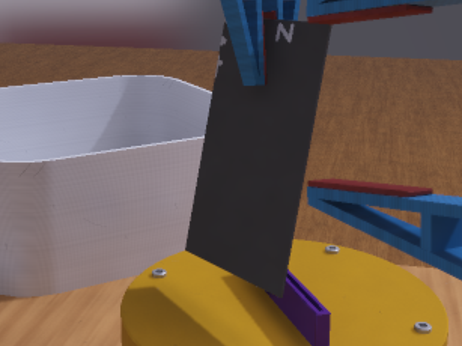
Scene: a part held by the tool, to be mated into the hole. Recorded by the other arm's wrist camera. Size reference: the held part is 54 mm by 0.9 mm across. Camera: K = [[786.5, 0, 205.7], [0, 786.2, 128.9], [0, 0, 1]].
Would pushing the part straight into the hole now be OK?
No. Tilt the part's back end 9 degrees left and 12 degrees to the near side, pivoting on its leading end. Roll it 16 degrees clockwise, as seen from its back end. Shift the part 19.1 mm right and 4.4 mm to the far side. Then push it straight in.
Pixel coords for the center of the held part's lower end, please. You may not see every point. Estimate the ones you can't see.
(229, 272)
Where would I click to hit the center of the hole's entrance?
(286, 274)
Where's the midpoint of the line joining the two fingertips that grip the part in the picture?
(266, 84)
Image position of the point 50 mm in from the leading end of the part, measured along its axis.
(255, 126)
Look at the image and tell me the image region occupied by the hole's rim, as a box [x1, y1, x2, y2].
[255, 243, 323, 310]
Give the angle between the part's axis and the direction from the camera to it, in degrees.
77 degrees
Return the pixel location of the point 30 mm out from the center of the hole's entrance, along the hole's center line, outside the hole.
(288, 191)
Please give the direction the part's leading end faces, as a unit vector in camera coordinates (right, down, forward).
[-0.17, 0.98, 0.06]
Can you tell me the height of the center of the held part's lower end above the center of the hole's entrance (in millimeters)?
2.0 mm
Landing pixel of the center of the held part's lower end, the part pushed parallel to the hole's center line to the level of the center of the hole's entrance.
(229, 277)
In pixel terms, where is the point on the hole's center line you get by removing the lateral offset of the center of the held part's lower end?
(286, 268)
